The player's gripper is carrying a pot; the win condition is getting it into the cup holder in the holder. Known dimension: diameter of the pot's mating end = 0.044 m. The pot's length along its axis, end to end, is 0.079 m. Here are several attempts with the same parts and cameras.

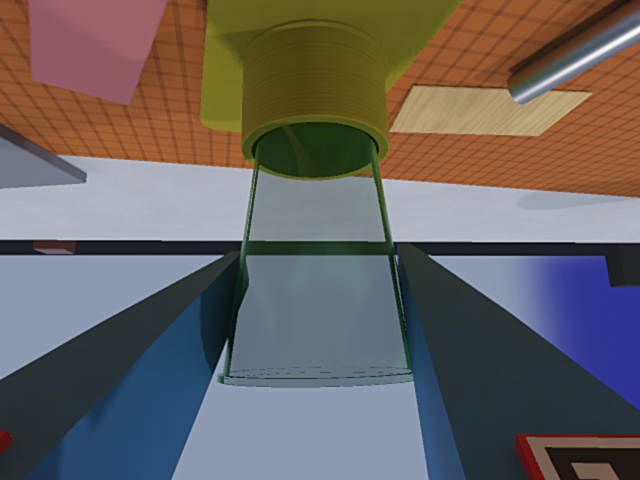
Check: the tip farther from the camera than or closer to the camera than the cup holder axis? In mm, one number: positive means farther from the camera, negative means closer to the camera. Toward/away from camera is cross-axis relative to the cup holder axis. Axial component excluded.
-1.6
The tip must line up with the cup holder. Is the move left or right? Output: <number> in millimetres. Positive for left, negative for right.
0.3

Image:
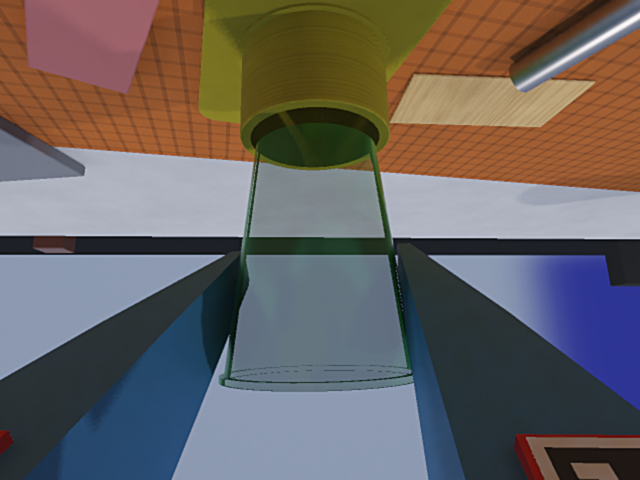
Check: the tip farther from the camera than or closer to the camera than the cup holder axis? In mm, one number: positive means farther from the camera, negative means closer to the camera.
0.0
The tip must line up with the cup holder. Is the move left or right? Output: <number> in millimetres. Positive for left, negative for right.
0.1

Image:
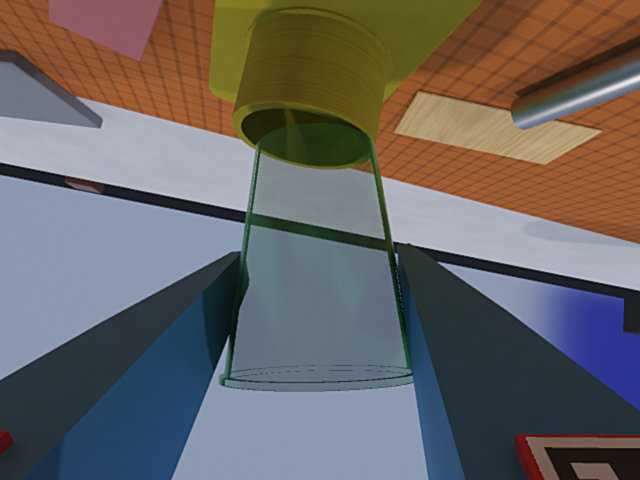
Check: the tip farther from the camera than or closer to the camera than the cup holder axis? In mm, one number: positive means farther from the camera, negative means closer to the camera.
-4.5
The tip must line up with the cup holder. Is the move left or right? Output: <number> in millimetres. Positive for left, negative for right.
5.5

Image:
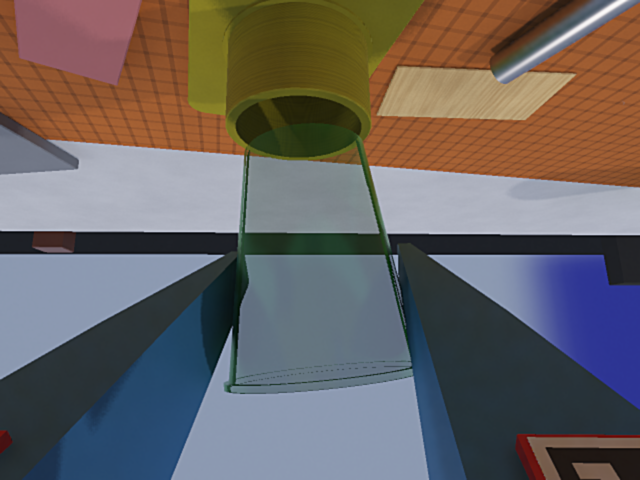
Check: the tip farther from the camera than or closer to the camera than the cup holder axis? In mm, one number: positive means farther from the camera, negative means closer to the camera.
-2.1
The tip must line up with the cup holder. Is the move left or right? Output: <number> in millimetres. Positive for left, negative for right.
1.9

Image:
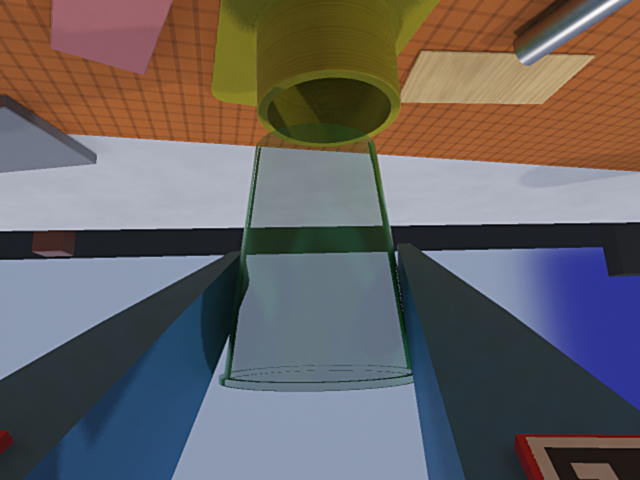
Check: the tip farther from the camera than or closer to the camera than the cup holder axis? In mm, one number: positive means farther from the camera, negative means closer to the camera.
-3.3
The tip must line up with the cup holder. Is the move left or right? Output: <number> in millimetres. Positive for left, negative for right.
-5.7

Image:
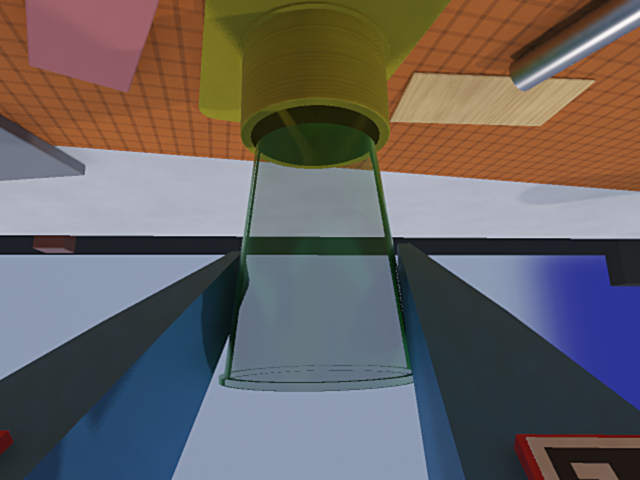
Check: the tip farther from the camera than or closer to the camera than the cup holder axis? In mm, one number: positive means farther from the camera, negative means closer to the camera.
0.0
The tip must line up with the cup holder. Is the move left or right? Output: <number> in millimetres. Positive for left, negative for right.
0.0

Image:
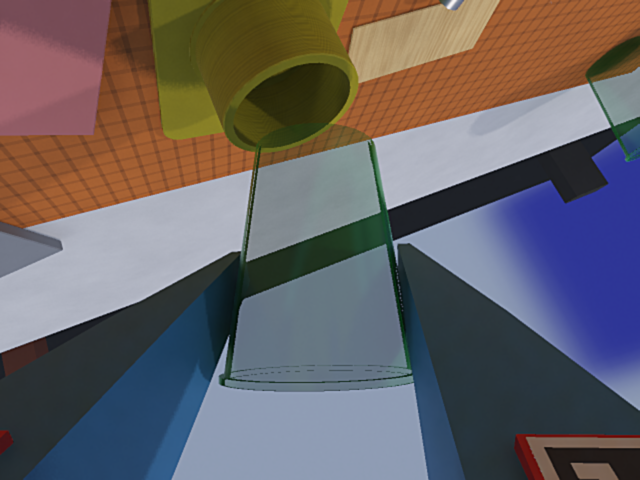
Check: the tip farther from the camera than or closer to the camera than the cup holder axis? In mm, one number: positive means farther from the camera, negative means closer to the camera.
0.0
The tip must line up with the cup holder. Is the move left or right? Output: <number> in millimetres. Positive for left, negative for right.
0.9

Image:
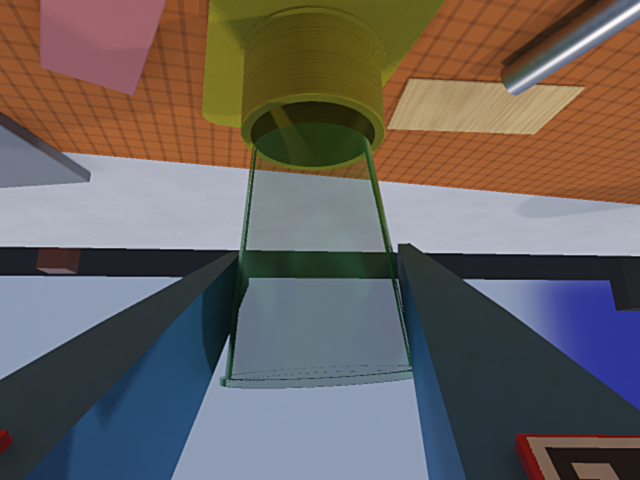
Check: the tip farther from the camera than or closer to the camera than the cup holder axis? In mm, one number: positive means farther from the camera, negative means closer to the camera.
-2.8
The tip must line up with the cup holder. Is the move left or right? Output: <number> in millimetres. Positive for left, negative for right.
-0.7
